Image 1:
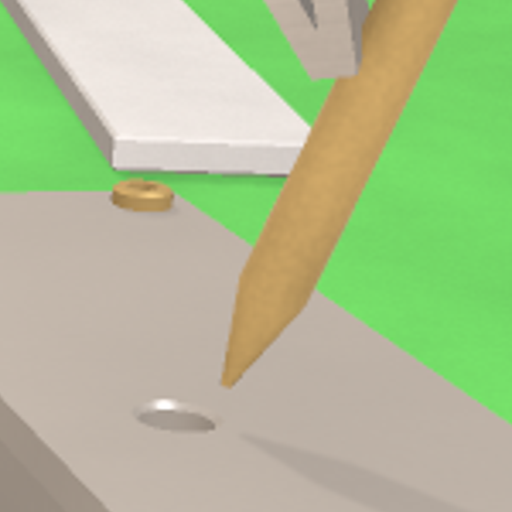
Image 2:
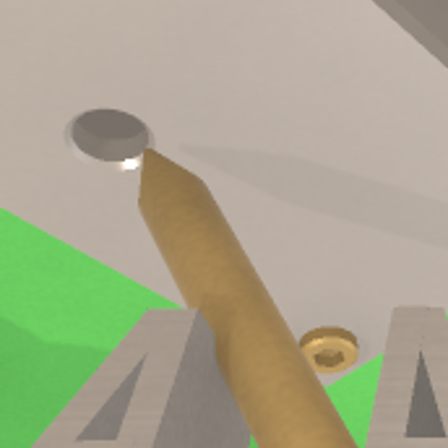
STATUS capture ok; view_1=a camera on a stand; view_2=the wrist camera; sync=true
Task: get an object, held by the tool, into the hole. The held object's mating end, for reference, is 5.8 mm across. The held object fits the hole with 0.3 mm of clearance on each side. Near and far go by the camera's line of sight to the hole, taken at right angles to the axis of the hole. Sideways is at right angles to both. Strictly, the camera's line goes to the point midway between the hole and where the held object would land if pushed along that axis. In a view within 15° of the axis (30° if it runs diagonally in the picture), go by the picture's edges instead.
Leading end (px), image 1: [225, 386]
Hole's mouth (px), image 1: [177, 416]
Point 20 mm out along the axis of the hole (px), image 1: [200, 179]
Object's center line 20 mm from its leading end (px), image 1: [335, 163]
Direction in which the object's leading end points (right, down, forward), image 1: [-0.39, 0.89, 0.22]
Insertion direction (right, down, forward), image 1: [-0.04, 0.96, 0.28]
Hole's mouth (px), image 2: [110, 140]
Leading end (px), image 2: [148, 152]
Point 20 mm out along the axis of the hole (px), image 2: [101, 309]
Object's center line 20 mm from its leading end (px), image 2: [213, 273]
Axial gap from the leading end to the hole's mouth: 0.3 cm
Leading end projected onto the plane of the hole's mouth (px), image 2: [149, 129]
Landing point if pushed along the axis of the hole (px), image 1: [221, 420]
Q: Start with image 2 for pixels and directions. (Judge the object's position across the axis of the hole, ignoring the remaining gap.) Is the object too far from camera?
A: No
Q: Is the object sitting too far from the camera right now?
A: No
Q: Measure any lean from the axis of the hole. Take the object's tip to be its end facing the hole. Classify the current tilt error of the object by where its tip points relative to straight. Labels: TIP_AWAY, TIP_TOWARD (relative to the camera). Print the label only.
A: TIP_AWAY
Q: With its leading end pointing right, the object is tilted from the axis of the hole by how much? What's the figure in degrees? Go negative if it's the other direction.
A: -14.1
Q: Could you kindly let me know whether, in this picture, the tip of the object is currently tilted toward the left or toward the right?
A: The tip is tilted toward the left.
